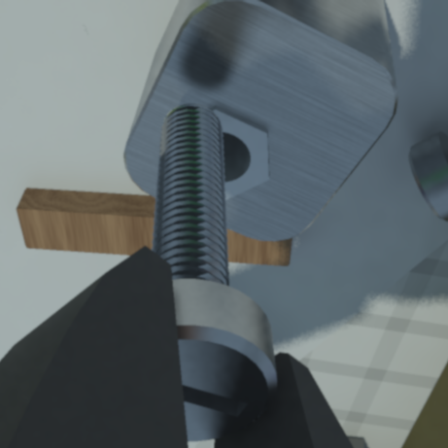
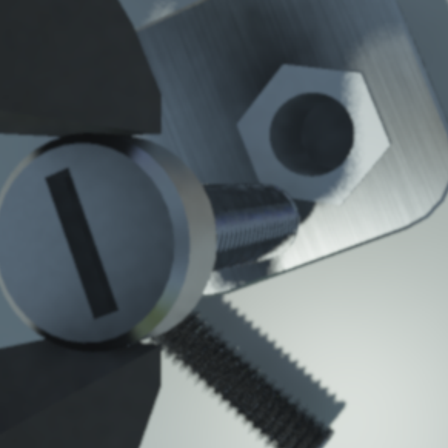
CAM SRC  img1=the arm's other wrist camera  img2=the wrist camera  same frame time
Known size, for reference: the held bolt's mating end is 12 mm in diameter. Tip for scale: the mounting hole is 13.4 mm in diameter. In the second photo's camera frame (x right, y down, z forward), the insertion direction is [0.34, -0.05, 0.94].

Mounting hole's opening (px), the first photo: [219, 157]
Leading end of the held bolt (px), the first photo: [191, 129]
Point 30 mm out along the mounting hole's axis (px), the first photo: [204, 252]
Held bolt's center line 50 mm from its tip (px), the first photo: [189, 312]
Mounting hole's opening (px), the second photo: [311, 134]
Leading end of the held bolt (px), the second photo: [262, 221]
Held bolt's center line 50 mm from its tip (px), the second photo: [136, 236]
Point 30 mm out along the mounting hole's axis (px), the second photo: [283, 135]
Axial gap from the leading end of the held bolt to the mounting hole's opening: 10.2 mm
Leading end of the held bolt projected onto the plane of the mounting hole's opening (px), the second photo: [273, 216]
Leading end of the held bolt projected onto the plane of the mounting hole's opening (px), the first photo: [197, 101]

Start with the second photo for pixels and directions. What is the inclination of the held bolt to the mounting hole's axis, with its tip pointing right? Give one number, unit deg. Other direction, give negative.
7

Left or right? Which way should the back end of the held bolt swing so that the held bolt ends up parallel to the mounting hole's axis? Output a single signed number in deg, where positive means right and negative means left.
7

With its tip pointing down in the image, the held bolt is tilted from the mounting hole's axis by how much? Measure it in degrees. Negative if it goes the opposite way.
2

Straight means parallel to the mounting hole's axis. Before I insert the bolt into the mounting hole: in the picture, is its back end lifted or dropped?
Lifted

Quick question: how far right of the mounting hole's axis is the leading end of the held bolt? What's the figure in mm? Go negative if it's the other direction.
-5.9

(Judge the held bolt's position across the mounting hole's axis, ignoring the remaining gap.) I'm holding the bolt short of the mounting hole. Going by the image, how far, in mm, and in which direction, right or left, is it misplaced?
5.9 mm, left

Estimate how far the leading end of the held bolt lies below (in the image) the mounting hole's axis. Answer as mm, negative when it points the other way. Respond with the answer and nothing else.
13.3

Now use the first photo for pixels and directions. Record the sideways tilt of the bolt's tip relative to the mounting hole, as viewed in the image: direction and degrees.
Left, 6°

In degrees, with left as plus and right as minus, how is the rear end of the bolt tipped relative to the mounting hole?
-6°
